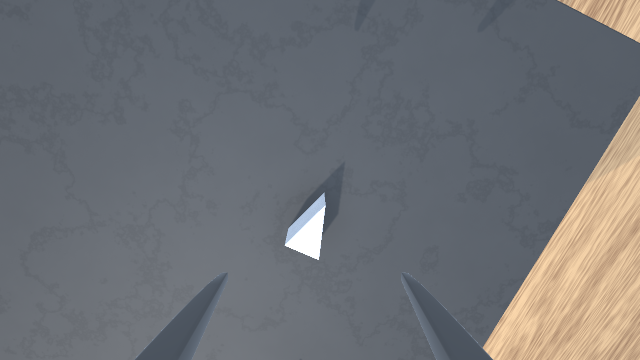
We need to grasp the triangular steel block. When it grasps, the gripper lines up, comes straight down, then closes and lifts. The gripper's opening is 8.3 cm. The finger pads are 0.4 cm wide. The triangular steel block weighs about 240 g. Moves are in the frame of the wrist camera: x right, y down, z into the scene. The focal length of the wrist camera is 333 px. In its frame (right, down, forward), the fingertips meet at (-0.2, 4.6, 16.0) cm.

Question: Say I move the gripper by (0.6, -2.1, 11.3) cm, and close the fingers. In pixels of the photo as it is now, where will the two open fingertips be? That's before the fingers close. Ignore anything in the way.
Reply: (273, 210) and (375, 211)

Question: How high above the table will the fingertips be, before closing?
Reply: 4.4 cm

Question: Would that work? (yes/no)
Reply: no

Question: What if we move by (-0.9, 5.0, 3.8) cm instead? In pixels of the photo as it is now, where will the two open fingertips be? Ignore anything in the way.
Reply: (230, 341) and (370, 341)

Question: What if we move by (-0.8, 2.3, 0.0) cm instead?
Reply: (211, 323) and (384, 323)

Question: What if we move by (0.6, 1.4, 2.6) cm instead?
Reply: (251, 287) and (400, 287)

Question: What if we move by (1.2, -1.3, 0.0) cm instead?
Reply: (254, 248) and (426, 248)

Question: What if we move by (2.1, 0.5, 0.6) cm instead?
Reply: (273, 283) and (440, 283)

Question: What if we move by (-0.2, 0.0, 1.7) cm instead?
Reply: (233, 266) and (390, 266)

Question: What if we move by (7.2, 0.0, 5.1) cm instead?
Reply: (364, 252) and (494, 252)

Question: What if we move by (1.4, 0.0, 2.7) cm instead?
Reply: (265, 262) and (413, 262)
